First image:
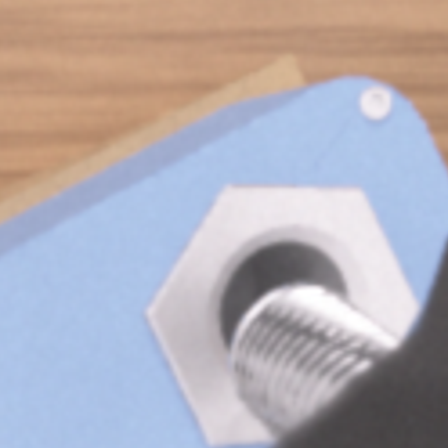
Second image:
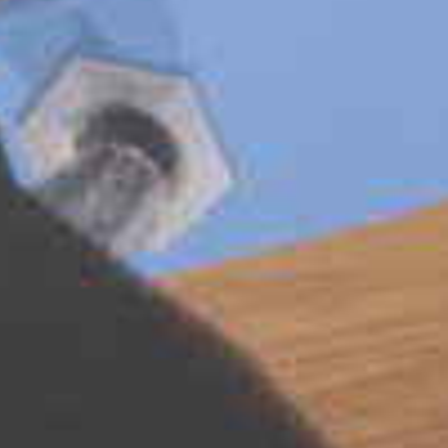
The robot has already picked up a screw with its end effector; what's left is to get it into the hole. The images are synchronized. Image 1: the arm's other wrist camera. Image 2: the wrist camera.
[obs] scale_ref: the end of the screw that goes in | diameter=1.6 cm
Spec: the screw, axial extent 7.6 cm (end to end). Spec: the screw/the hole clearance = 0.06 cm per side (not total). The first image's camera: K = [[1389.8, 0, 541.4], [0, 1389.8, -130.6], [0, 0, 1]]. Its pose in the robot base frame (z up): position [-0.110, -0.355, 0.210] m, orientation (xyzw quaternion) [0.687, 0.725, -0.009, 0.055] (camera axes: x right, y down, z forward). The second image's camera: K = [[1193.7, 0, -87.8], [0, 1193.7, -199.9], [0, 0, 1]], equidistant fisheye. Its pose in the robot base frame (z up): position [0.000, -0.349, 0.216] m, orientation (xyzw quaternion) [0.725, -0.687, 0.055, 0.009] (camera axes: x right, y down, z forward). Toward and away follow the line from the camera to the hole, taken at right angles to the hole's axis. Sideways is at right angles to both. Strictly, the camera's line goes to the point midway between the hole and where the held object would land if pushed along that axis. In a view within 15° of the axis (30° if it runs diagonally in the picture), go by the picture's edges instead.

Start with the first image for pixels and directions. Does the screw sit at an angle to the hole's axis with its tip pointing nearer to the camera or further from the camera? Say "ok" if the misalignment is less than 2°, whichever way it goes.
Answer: Nearer

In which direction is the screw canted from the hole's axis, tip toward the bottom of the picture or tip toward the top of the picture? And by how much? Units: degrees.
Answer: Up, 10.3°

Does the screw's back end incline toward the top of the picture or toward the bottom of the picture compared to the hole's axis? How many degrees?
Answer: Down, 10.3°

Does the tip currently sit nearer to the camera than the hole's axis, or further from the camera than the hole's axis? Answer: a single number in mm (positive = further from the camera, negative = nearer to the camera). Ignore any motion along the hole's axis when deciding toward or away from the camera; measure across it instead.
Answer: -3.0
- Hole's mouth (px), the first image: [290, 310]
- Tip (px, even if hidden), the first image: [293, 349]
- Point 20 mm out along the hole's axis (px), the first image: [344, 323]
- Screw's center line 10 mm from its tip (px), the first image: [325, 377]
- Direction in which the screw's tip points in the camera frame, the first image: [-0.49, 0.00, 0.87]
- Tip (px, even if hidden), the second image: [115, 193]
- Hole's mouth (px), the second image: [119, 160]
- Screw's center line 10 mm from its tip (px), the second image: [90, 215]
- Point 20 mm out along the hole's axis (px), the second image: [74, 225]
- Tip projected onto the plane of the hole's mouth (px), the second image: [146, 147]
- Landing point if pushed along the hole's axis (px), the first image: [258, 338]

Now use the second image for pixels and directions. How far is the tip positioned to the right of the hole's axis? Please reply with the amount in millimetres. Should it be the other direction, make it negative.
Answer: 2.3
